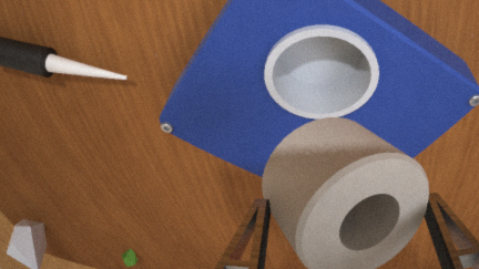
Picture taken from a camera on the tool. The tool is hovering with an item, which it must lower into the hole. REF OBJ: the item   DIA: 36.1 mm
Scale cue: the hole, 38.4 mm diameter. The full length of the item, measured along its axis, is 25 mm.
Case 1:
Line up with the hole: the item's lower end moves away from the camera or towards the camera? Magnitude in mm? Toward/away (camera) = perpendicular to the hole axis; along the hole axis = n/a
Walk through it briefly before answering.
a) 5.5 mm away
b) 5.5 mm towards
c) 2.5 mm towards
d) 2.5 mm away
Leading end at (323, 175), hole at (321, 78)
Gap along the axis ≈ 48.5 mm
Pushed straight in, it lands at (320, 73)
Its miss has a component of 5.0 px towards the camera
Scale that way ≈ 2.04 px/mm
Offset = 5.0 / 2.04 = 2.5 mm
=> d

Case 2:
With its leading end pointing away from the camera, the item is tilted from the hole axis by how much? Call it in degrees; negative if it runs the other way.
22

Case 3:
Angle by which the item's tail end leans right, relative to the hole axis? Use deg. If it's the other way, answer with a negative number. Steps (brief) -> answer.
Leading end at (323, 175)
20 mm back along its center line: (359, 212)
If it were straight, that would be at (325, 237)
The difference has a component of 34.3 px right
At about 4.13 px/mm, that's 34.3 / 4.13 = 8.3 mm
Its tail end leans asin(8.3 / 20) = 25° that way, so its leading end points left
=> 25
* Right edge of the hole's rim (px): (371, 76)
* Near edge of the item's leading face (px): (311, 121)
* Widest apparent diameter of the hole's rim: 99 px
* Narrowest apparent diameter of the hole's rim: 77 px
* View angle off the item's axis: 39°
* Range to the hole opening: 14.4 cm
